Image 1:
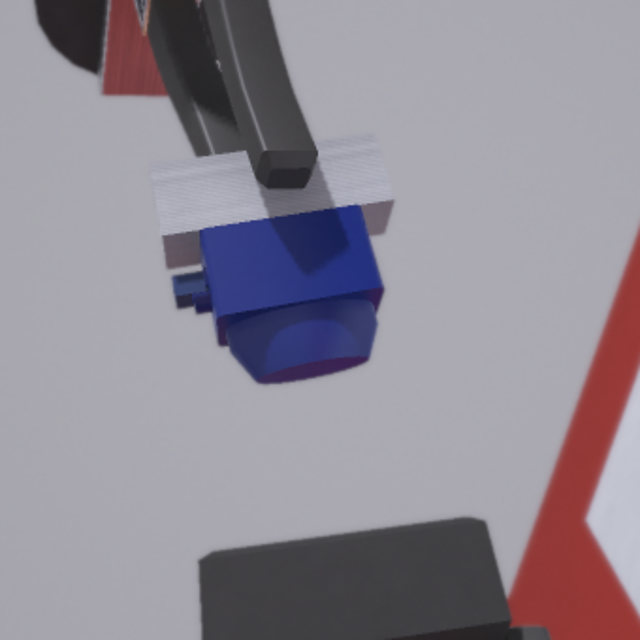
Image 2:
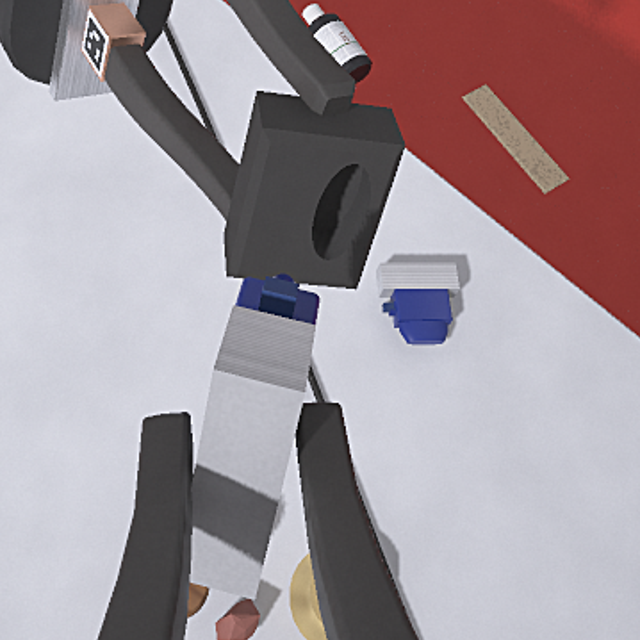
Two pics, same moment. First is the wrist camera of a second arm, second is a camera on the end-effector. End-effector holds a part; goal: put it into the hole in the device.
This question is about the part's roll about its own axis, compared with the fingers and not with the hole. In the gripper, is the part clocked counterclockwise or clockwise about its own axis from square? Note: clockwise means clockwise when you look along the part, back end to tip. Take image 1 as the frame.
Clockwise

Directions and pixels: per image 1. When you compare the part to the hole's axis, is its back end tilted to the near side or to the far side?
Near side

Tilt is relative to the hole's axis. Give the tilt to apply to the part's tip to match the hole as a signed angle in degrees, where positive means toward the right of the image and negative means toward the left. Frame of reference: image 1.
-5°

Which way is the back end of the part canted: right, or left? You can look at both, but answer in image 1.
It's canted left.

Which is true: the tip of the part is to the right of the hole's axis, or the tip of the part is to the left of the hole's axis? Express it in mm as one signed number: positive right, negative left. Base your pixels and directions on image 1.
3

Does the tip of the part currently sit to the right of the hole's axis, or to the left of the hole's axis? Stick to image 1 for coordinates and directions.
Right

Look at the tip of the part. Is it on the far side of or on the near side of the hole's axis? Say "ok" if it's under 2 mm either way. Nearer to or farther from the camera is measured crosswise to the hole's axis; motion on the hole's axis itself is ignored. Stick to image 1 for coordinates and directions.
Near side

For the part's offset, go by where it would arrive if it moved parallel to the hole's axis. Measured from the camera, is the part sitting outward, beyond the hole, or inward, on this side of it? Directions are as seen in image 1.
Inward
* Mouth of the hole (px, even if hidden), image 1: (325, 589)
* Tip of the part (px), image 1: (313, 370)
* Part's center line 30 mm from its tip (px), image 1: (274, 211)
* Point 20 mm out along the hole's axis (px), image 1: (309, 474)
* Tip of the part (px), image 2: (275, 317)
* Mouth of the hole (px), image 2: (341, 213)
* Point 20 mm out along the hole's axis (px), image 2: (357, 281)
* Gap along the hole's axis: 29 mm
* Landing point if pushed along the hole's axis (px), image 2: (262, 212)
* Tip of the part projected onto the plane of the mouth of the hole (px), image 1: (339, 539)

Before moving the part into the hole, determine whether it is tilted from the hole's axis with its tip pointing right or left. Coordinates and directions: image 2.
Right

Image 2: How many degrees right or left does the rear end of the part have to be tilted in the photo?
12° right.
